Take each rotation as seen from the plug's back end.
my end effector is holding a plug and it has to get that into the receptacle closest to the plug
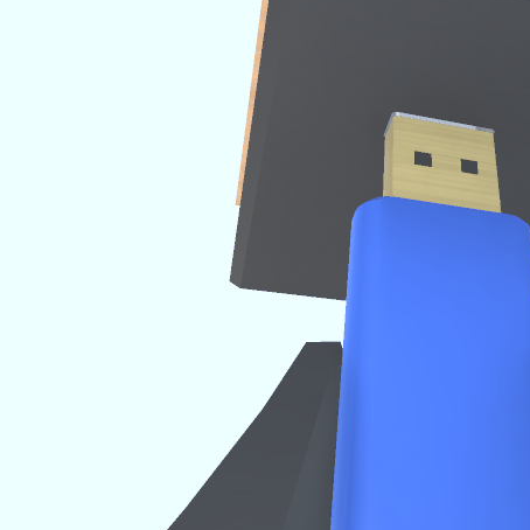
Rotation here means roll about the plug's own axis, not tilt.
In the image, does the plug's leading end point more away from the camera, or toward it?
away

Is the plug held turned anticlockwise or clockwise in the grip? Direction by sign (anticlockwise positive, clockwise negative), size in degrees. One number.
-18

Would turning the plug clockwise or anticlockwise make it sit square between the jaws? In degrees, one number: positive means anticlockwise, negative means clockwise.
+18
